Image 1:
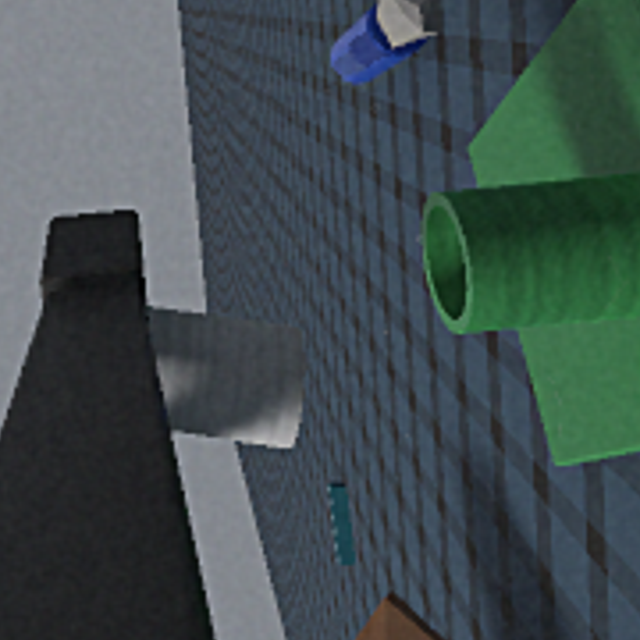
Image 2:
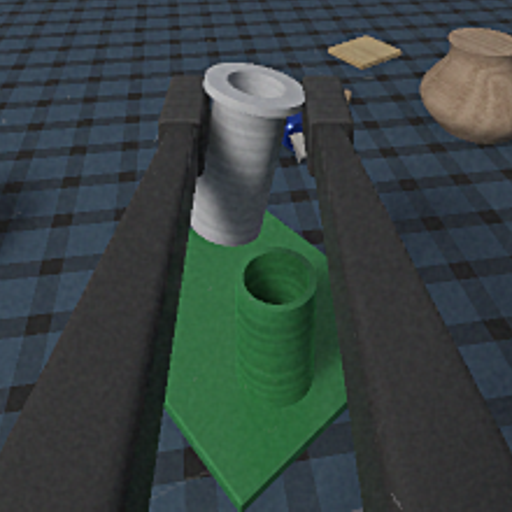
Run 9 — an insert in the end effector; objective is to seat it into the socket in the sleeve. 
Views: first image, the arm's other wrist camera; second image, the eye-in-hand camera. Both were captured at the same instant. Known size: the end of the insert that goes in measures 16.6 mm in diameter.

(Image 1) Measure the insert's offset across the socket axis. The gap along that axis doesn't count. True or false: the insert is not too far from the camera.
True

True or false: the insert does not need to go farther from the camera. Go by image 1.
False

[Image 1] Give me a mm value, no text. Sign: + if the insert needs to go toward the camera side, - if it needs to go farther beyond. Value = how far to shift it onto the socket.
-2.6

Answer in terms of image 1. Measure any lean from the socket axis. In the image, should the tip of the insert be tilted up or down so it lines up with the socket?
up

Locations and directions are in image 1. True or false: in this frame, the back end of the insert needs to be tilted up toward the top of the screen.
False

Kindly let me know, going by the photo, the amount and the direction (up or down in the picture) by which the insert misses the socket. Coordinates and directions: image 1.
Down, 15.5 mm

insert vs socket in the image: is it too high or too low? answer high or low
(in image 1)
low

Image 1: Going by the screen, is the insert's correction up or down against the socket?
The correction is up on the screen.
